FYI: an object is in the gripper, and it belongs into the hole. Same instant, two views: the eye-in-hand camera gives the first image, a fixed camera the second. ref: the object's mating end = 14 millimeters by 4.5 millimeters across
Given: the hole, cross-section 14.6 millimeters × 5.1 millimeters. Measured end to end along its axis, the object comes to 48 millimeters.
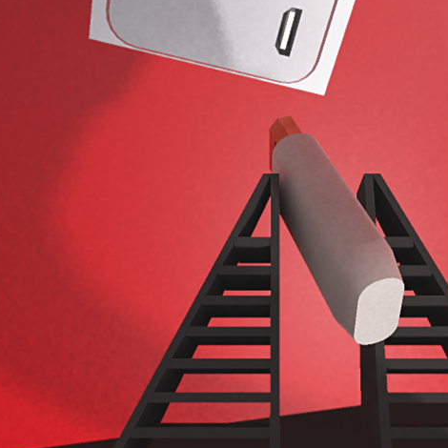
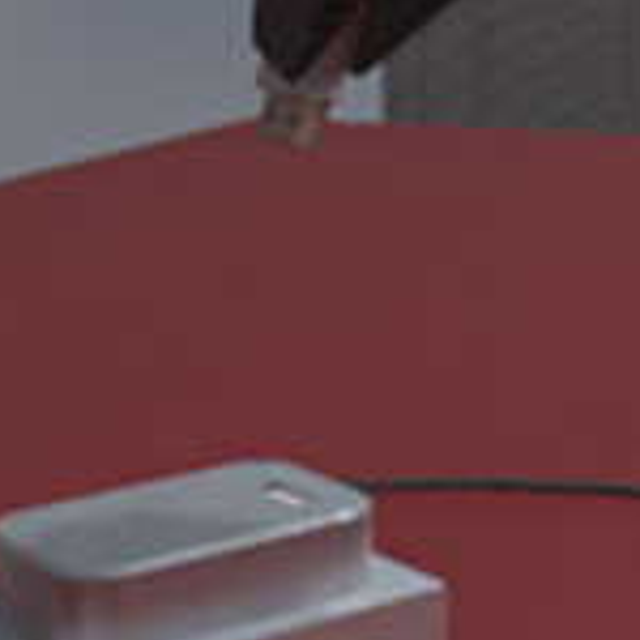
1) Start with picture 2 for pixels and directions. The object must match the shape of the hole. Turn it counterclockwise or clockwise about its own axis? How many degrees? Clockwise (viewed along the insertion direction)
14 deg clockwise

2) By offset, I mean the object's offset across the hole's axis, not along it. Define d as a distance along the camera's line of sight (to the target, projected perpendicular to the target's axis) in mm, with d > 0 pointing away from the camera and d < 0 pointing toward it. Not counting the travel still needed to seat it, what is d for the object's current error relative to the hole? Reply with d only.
-0.6

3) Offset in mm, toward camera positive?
0.6 mm

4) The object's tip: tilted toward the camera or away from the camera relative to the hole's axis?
toward

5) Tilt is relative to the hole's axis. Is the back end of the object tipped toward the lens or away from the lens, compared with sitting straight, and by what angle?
Away from the lens, 13°

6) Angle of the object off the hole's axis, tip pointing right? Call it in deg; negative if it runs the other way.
-15

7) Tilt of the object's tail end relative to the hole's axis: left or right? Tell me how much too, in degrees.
15 deg right

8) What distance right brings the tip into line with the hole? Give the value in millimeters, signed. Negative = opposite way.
+1.0

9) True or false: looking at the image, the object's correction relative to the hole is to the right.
True
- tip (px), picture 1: (279, 146)
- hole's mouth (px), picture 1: (287, 31)
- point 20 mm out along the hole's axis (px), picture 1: (286, 60)
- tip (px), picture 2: (282, 144)
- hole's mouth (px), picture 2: (288, 493)
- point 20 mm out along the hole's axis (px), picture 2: (288, 384)
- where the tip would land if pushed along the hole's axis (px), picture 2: (282, 494)
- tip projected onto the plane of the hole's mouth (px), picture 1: (283, 30)
